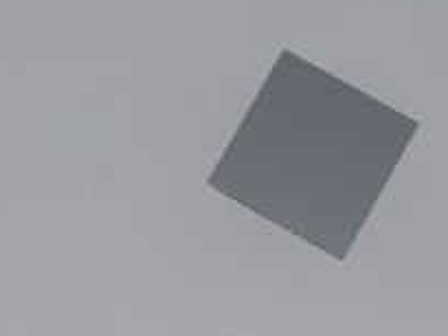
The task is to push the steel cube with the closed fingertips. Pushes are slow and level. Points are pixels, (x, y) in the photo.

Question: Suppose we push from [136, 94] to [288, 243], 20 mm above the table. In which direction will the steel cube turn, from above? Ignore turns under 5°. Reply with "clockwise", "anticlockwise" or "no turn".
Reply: anticlockwise
